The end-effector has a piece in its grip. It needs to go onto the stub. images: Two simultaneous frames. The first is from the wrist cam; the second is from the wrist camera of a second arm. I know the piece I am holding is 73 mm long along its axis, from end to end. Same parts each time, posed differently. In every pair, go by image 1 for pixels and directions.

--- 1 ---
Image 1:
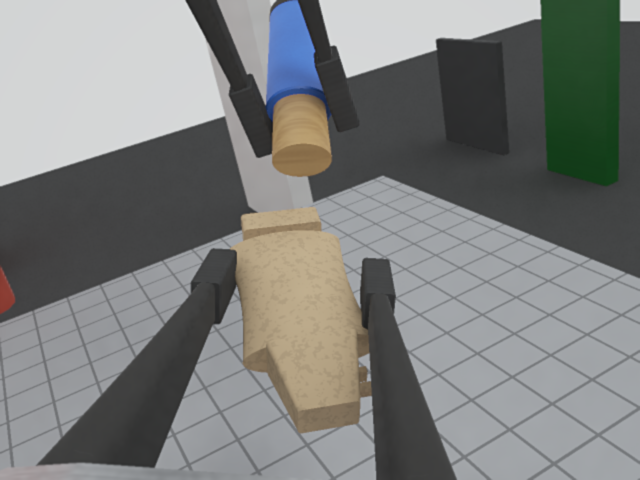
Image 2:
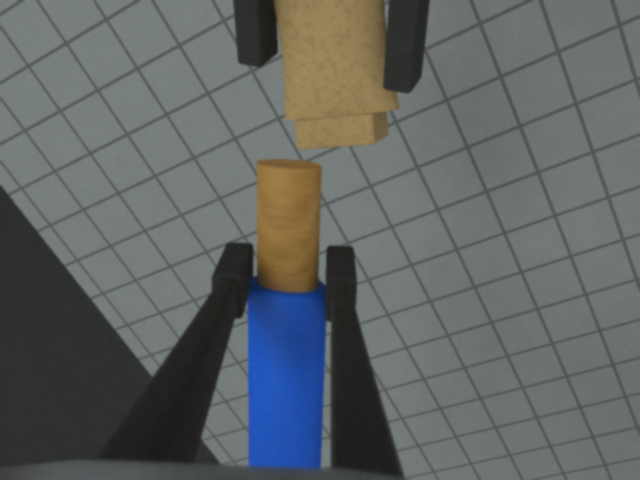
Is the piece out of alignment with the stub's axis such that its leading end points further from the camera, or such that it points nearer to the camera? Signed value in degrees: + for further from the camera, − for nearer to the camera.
0
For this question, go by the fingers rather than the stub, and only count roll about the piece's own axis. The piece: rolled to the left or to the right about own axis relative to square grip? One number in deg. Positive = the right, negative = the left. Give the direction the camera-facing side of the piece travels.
-2
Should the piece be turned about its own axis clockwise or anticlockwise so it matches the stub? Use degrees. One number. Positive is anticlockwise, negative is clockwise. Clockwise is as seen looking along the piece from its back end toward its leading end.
3
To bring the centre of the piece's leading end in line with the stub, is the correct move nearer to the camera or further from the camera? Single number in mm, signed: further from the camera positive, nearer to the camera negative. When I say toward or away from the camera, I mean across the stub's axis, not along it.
-24.7

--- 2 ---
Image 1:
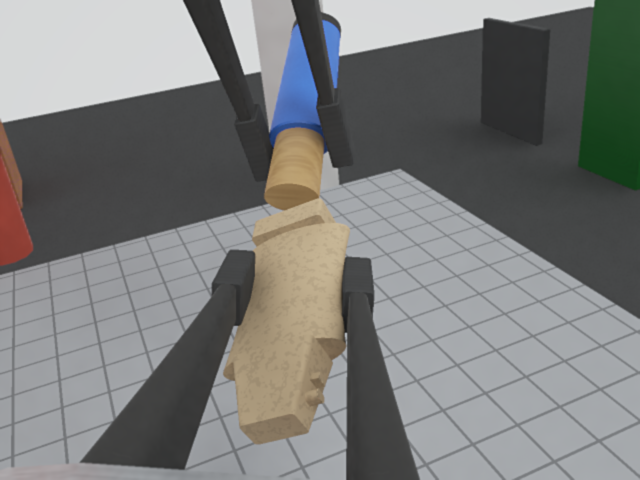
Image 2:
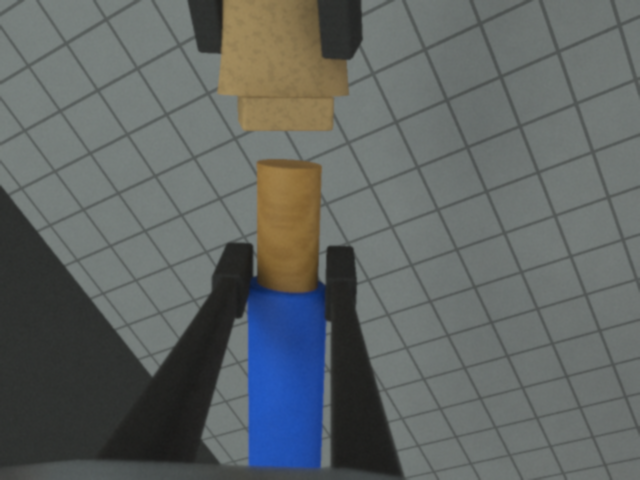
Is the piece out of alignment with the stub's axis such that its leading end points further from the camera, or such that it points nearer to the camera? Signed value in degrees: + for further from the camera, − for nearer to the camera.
0
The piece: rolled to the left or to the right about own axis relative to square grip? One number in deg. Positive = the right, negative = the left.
-28
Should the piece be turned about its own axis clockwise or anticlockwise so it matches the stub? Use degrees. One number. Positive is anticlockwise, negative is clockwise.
-28
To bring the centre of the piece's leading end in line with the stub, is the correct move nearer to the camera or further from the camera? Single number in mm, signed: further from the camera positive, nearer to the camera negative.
-4.8

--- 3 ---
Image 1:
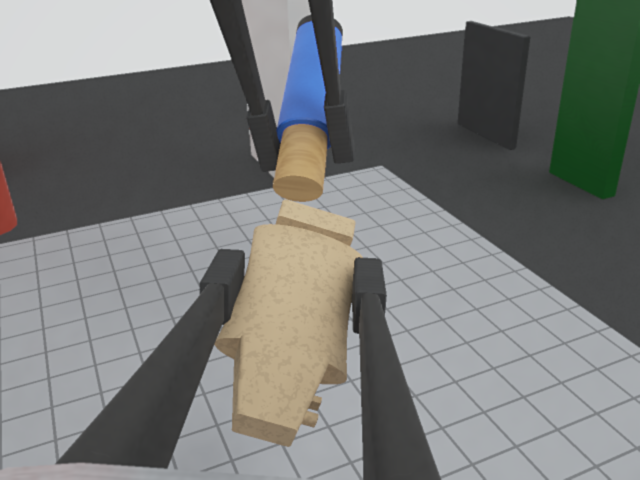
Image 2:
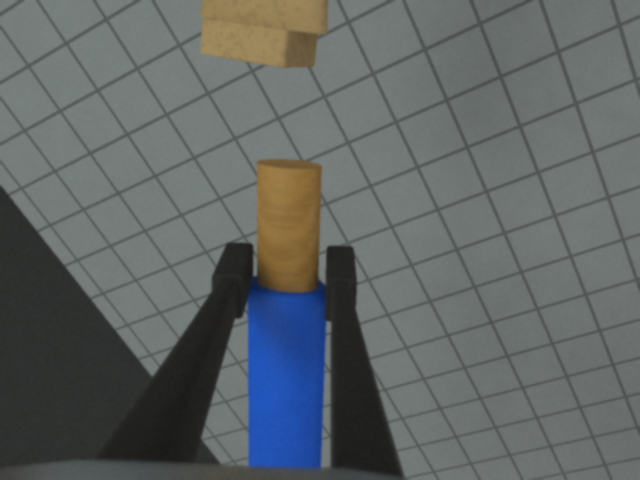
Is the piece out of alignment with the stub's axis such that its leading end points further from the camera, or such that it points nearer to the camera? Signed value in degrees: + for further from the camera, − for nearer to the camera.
-1
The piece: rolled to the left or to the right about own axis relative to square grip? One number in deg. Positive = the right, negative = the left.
13
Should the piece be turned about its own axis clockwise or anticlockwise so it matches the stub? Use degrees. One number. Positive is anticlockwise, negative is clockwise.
9
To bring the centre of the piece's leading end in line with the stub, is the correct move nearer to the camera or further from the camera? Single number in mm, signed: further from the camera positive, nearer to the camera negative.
4.9

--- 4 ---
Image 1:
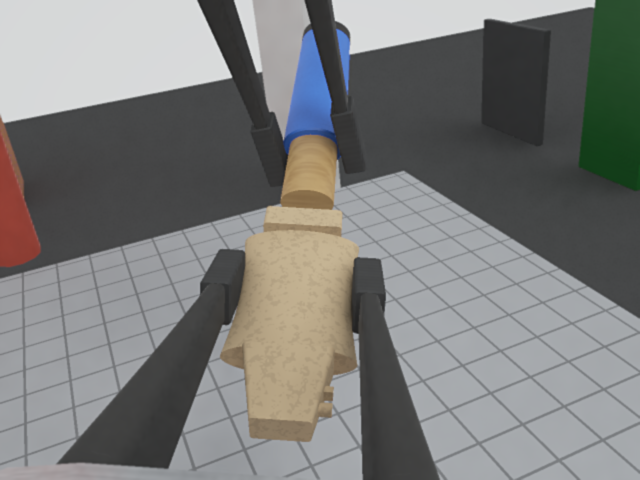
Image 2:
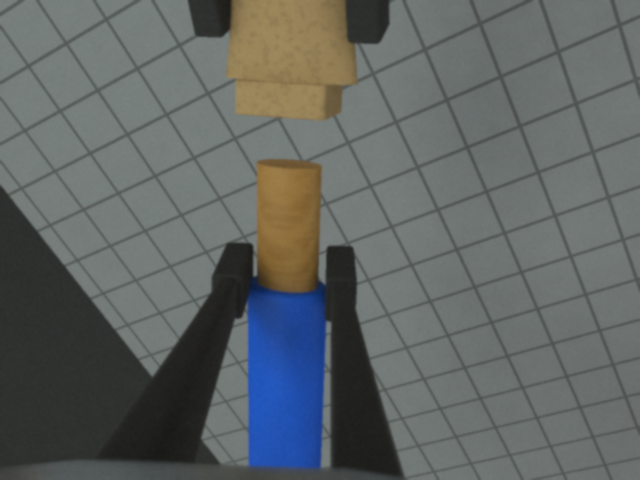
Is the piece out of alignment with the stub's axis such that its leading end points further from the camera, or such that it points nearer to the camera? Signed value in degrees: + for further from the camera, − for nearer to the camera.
0
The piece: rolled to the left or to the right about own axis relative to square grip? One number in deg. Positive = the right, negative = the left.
0
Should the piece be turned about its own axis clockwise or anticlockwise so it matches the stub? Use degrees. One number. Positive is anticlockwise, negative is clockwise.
0
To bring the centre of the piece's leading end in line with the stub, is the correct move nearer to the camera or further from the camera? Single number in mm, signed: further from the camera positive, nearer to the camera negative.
0.0

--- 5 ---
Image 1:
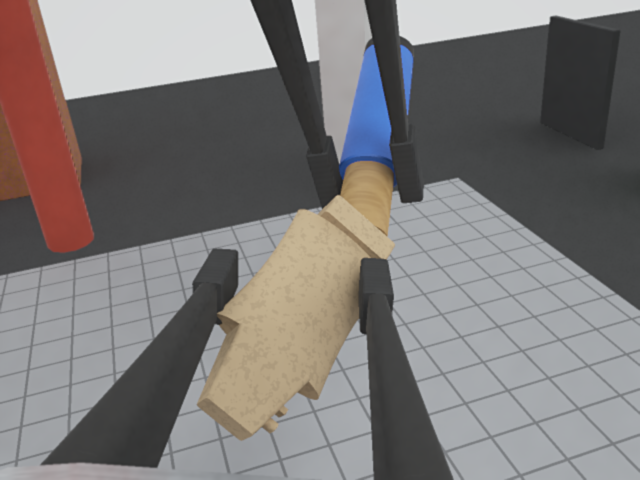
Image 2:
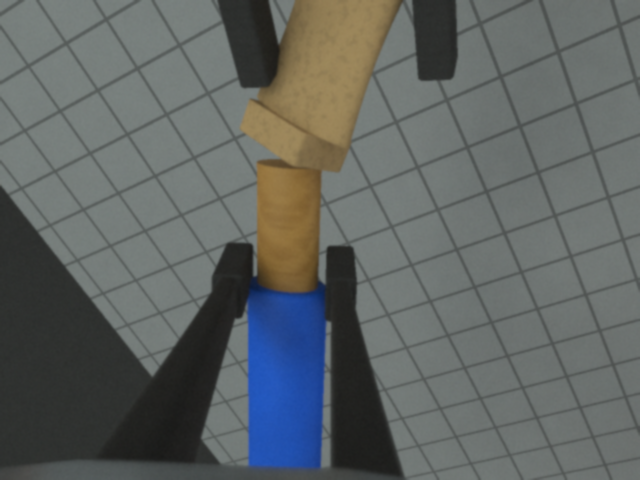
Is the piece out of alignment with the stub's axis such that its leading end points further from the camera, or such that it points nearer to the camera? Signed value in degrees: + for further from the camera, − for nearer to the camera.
-5
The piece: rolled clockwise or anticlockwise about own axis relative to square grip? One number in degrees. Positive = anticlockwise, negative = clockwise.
-30
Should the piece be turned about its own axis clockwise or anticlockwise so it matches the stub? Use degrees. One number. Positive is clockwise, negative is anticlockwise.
-32
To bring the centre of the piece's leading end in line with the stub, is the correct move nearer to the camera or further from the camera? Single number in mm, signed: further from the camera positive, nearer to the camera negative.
5.4
